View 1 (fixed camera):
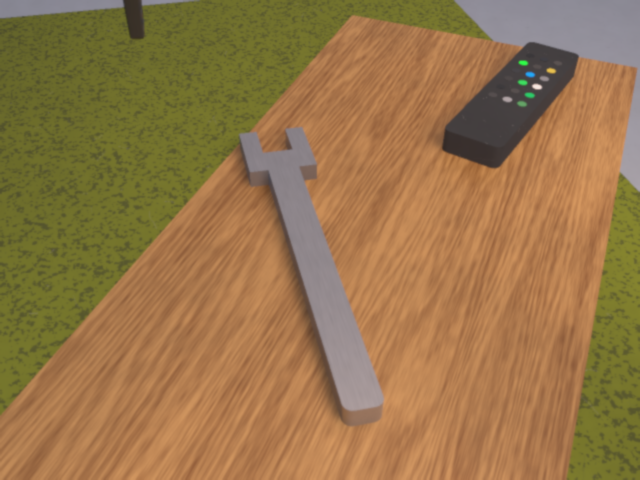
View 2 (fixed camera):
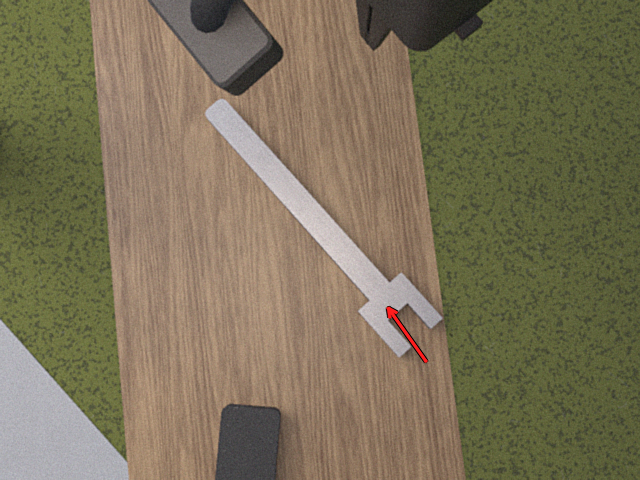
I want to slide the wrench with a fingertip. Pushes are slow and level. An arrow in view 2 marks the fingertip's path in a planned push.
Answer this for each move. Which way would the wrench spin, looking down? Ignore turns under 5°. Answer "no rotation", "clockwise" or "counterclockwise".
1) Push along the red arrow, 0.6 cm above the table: no rotation
